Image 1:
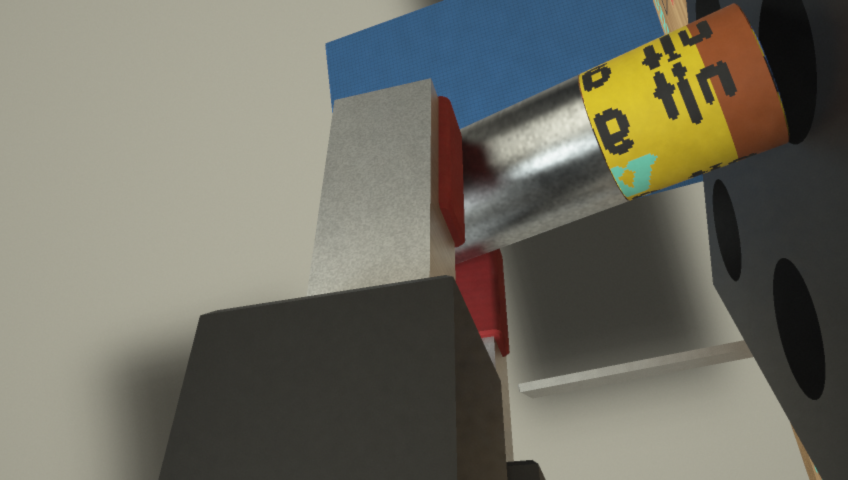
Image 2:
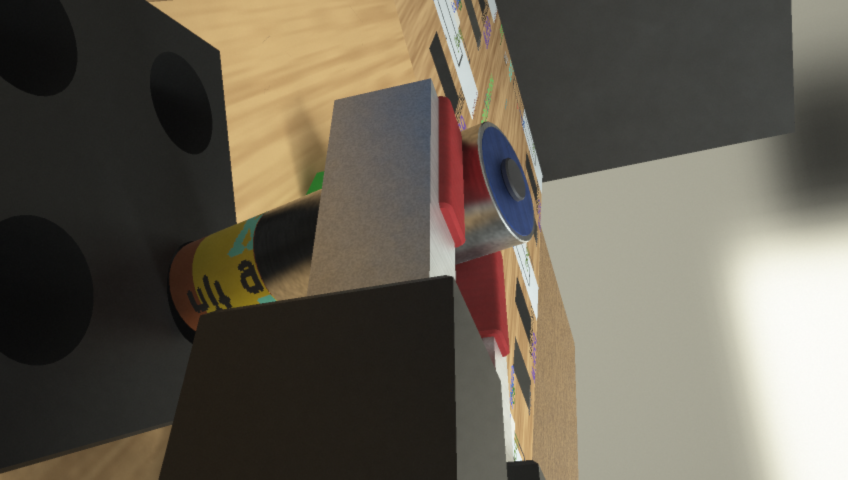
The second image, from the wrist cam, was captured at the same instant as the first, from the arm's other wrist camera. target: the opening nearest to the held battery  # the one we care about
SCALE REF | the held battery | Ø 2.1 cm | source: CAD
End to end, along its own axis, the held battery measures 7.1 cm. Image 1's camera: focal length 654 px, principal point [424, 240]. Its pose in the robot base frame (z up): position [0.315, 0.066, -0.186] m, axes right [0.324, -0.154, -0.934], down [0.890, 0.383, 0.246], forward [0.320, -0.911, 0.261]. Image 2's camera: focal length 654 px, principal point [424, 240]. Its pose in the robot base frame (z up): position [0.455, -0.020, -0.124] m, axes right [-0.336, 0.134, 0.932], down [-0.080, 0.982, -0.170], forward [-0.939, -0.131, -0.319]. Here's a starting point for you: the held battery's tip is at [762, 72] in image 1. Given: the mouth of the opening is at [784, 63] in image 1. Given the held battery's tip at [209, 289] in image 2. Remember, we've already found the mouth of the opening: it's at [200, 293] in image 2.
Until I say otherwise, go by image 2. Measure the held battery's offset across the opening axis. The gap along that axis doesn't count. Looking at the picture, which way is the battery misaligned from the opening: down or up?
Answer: Up

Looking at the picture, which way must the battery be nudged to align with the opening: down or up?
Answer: Down

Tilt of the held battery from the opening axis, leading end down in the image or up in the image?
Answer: down

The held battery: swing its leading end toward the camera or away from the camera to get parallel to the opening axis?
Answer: toward

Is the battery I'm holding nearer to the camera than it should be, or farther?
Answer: It's nearer than it should be.

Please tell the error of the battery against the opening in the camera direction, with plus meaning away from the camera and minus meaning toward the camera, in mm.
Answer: -1 mm
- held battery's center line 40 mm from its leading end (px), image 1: [506, 178]
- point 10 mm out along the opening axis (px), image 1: [708, 78]
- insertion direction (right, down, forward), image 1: [0.96, -0.16, -0.23]
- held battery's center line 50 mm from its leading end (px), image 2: [407, 217]
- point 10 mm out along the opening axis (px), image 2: [242, 286]
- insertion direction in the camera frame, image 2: [-0.96, 0.16, 0.23]
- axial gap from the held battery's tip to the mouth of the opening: 3 mm
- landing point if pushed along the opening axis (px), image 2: [198, 291]
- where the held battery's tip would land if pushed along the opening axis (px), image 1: [783, 68]
